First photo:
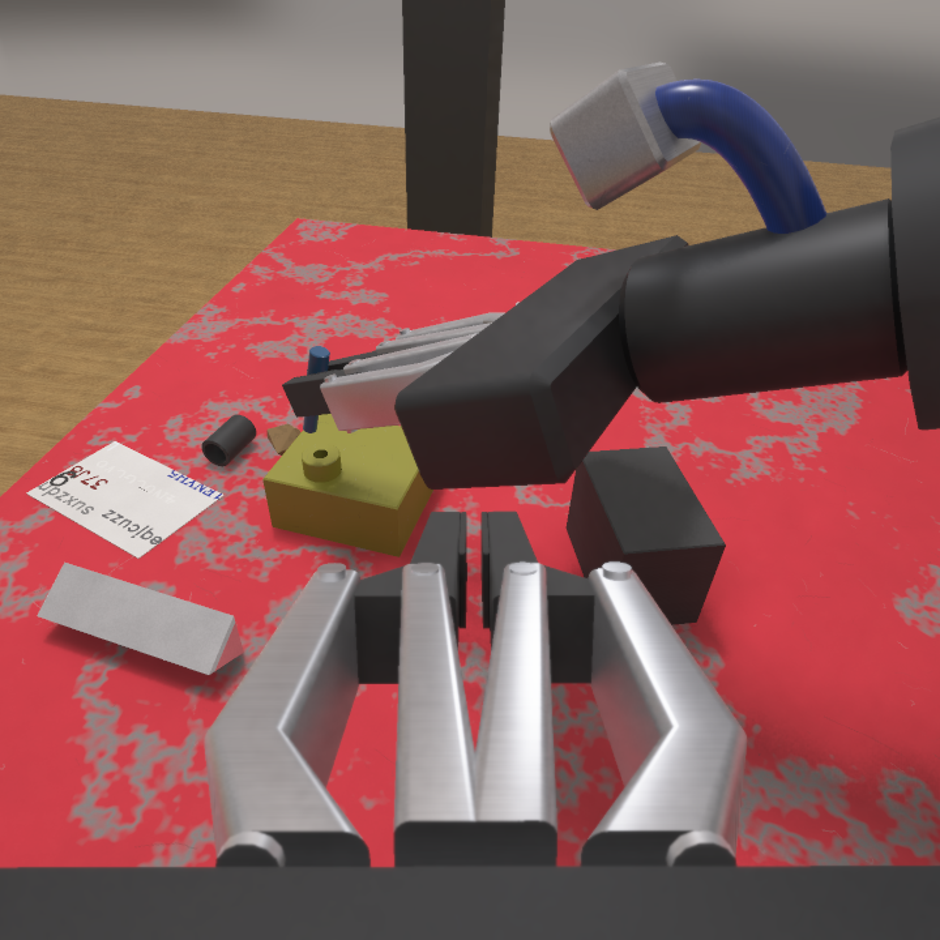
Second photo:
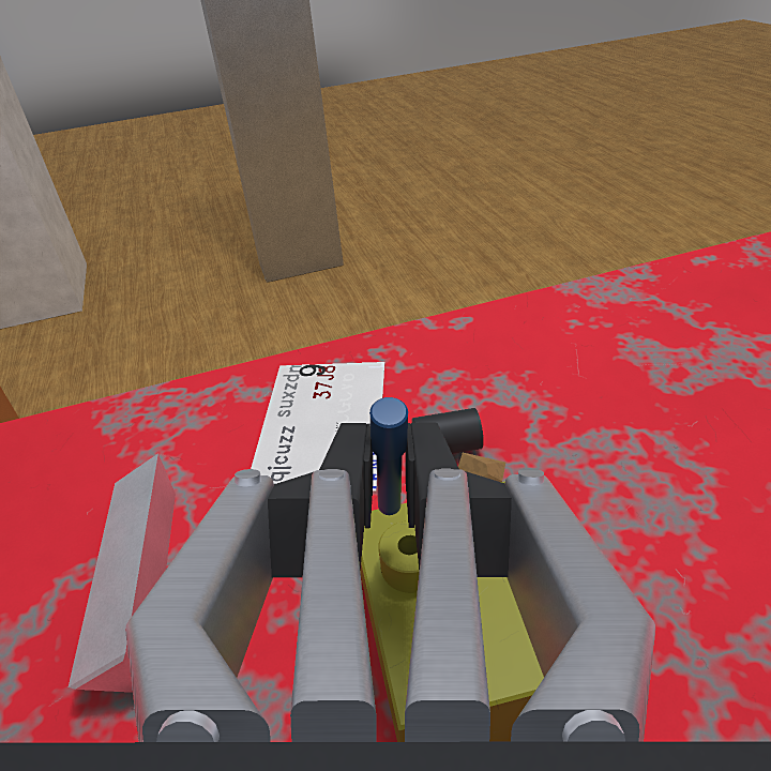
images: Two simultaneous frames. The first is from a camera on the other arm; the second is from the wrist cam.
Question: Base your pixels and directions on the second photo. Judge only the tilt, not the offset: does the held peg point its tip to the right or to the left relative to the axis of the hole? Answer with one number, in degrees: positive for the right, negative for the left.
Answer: -3

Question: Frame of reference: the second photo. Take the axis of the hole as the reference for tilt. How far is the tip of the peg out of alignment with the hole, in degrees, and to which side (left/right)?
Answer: 3 degrees, left

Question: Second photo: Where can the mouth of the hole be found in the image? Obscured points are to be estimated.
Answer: [409, 544]

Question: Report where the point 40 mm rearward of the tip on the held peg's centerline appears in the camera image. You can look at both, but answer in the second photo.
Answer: [389, 418]

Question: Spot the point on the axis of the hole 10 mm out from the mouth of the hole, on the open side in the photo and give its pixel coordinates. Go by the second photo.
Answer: [407, 522]

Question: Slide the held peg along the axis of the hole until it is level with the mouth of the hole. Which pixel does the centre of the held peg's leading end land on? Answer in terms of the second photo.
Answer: [393, 544]

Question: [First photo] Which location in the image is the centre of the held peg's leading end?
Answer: [309, 430]

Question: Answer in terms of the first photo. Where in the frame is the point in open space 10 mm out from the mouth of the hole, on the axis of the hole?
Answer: [318, 437]

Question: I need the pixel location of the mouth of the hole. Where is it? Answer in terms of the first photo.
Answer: [320, 454]

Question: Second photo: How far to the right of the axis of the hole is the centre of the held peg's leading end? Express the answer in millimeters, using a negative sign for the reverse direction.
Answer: -4.6

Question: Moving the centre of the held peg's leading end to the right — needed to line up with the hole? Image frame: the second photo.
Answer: yes

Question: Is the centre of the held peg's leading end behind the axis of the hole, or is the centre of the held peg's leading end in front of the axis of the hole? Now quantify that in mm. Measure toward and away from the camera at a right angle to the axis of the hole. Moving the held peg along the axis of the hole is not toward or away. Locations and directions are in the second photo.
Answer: behind, 0.7 mm

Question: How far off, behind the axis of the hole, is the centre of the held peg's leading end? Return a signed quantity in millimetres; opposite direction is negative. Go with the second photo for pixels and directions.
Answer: 0.7

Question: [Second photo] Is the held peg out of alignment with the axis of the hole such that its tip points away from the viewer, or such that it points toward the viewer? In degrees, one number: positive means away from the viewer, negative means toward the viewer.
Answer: 12

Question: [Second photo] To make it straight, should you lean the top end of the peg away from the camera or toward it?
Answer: away

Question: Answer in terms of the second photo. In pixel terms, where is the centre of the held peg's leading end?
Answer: [389, 506]

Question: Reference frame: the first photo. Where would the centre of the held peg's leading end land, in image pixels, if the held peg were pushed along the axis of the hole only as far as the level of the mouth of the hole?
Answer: [313, 458]

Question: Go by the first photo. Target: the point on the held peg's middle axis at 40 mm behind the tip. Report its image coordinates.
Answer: [319, 357]

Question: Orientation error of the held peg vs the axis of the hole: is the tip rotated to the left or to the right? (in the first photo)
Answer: left

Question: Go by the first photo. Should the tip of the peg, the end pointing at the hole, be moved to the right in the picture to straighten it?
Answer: Yes

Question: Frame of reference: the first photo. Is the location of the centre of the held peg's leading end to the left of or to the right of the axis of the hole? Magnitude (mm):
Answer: left, 3.5 mm

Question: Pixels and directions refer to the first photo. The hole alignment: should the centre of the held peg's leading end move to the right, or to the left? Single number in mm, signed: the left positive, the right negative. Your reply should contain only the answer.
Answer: -3.5
